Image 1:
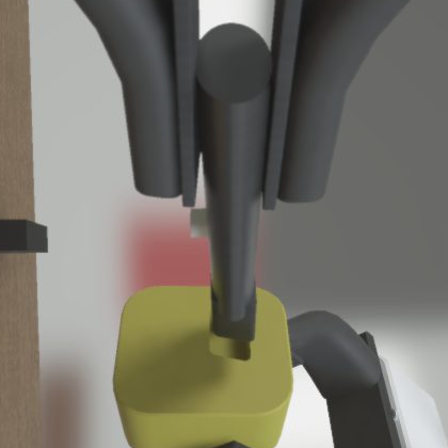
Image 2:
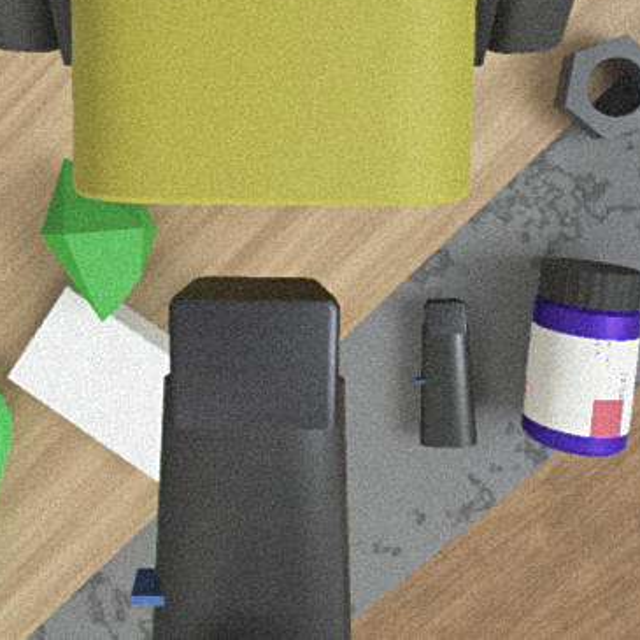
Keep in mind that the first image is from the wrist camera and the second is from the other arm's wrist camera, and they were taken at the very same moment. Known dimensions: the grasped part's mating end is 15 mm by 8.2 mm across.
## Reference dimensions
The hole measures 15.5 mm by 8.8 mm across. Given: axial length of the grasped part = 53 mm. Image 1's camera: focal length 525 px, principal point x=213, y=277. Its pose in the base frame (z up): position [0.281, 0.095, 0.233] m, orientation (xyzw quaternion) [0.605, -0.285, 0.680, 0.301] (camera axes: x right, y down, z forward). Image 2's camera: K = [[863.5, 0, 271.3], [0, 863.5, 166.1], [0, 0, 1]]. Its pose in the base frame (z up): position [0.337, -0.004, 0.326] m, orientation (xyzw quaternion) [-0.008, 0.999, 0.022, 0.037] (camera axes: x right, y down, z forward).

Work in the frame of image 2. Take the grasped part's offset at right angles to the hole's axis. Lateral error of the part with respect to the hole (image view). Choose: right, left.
Right
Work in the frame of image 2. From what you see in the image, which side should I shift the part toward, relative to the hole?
The left
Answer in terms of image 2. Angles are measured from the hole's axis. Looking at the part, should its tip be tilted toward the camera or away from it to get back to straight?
away
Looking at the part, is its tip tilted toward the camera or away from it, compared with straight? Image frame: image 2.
toward
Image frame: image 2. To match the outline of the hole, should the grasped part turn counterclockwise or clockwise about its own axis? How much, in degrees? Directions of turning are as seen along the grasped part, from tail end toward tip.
0 degrees
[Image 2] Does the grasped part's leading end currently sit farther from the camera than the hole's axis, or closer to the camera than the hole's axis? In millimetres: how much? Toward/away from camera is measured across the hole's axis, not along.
closer, 0.3 mm
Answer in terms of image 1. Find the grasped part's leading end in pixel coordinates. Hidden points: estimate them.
x=232, y=313
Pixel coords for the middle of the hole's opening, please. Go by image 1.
x=229, y=330
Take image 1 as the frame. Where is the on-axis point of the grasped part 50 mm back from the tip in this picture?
x=232, y=82
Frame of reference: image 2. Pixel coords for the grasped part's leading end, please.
x=255, y=288
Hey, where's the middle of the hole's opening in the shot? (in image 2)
x=231, y=185
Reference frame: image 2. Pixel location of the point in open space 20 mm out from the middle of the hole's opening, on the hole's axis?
x=230, y=401
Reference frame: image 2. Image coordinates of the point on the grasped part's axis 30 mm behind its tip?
x=252, y=593
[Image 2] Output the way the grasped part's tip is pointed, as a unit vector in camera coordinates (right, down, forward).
[0.01, -0.99, -0.14]
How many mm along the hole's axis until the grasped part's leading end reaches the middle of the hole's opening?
9.3 mm
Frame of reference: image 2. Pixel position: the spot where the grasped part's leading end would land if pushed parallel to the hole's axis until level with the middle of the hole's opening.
x=256, y=186
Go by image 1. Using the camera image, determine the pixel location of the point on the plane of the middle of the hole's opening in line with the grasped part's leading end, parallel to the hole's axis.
x=230, y=339
